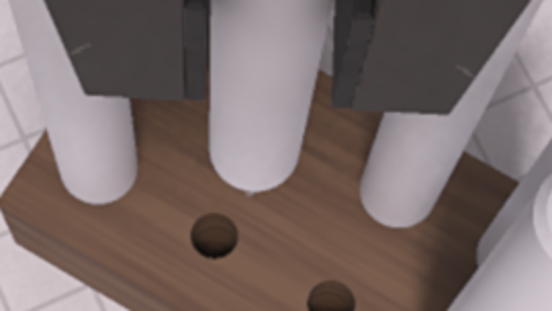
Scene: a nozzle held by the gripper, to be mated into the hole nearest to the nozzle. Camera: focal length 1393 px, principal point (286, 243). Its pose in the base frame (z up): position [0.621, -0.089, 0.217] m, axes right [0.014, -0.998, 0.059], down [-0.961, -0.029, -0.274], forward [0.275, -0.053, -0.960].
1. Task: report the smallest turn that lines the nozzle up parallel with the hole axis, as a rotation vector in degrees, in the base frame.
[0, 2, 0]

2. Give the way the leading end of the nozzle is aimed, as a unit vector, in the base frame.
[0.04, 0.00, -1.00]

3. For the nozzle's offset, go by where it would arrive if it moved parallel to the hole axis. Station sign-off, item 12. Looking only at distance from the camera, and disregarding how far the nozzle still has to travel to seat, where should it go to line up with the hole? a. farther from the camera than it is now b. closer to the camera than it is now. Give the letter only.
b

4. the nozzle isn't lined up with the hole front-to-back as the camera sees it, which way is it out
back, away from the camera

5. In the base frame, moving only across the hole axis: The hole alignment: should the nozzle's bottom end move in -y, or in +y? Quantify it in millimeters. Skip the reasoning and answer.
+y, 5 mm

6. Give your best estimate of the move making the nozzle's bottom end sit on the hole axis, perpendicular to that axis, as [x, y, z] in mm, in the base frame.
[-3.7, 4.7, 0.0]

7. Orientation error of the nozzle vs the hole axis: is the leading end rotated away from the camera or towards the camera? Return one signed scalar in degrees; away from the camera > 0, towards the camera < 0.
2

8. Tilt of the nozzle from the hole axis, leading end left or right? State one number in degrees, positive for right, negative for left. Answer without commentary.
0

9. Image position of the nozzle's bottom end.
(249, 191)

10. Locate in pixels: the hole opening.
(214, 236)

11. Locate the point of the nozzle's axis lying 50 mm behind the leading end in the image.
(264, 62)

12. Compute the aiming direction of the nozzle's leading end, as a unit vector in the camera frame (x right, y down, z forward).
[-0.06, 0.23, 0.97]

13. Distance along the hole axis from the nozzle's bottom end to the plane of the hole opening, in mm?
10 mm

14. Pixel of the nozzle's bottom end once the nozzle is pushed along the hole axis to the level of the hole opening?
(247, 212)
